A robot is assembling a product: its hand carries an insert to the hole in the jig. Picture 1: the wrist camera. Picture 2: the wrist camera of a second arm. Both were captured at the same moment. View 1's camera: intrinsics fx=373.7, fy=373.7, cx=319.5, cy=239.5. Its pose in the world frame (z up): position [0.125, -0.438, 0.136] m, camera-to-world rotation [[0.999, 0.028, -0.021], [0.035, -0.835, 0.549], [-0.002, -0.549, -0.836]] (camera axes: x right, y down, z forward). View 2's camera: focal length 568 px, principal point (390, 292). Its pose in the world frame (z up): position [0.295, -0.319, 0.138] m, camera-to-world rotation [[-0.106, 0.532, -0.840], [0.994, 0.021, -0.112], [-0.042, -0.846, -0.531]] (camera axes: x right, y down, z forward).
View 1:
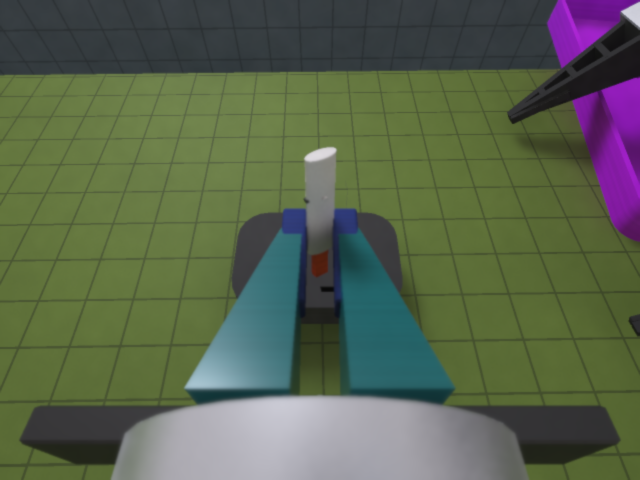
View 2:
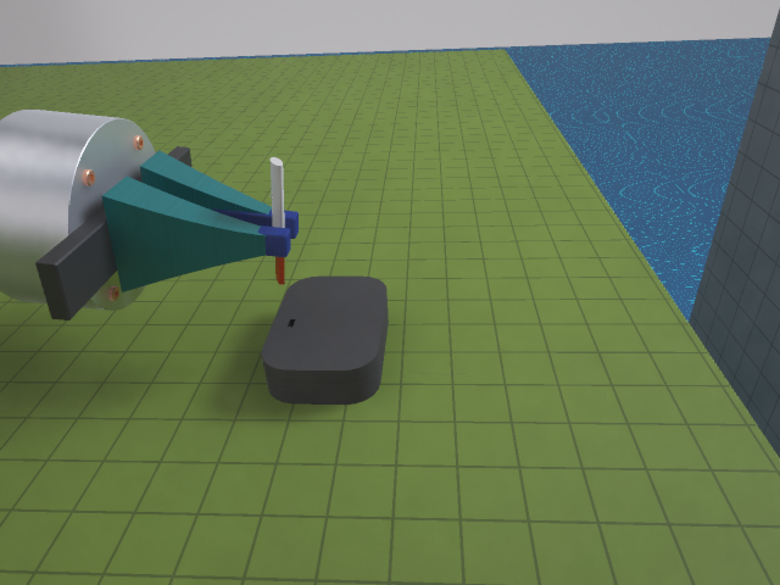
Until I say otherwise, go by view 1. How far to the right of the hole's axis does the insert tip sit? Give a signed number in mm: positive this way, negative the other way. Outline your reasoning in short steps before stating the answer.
Lower end at (320, 273), hole at (327, 289)
Gap along the axis ≈ 16.7 mm
Pushed straight in, it lands at (320, 295)
Its miss has a component of 7.0 px left
Scale that way ≈ 2.82 px/mm
Offset = 7.0 / 2.82 = 2.5 mm
Answer: -2.5
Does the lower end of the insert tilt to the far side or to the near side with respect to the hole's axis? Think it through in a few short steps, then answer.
Lower end at (320, 273)
30 mm back along its center line: (320, 204)
If it were straight, that would be at (320, 215)
The difference has a component of 11.4 px to the far side
At about 3.15 px/mm, that's 11.4 / 3.15 = 3.6 mm
Its top leans asin(3.6 / 30) = 7° that way, so its lower end points to the near side
Answer: Near side
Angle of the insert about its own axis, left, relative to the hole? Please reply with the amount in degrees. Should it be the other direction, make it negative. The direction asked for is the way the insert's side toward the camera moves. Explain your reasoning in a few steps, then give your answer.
Across its lower end, its midline runs from (313, 276) to (327, 269)
Matched to the hole, that would run from (312, 273) to (328, 273)
So it's rolled about 31° right
Answer: -31
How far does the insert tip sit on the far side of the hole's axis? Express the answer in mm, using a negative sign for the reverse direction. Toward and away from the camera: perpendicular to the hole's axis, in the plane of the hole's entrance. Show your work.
View 1: lower end at (320, 273), hole at (327, 289)
View 2: lower end at (280, 281), hole at (291, 323)
Let g be the gap along the axis, d the offset away from view 1's camera, and s the offset to the right in view 1
s ≈ -2.5 mm
In view 1 it looks 5.0 mm out along the axis: 0.44 g + 0.9 d + 0.02 s = 5.0
In view 2 it looks 15.6 mm out along the axis: 0.83 g - 0.18 d - 0.53 s = 15.6
Solving: g = 16.7 mm, d = -2.5 mm
Answer: -2.5
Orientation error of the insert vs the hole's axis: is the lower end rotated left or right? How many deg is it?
0 degrees
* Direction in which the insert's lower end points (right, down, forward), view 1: [0.00, 0.65, 0.76]
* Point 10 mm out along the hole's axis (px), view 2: (287, 300)
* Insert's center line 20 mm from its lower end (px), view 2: (278, 232)
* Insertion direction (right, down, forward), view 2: [0.04, 0.85, 0.53]
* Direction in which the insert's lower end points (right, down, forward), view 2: [-0.08, 0.84, 0.54]
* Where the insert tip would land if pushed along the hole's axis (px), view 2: (286, 319)
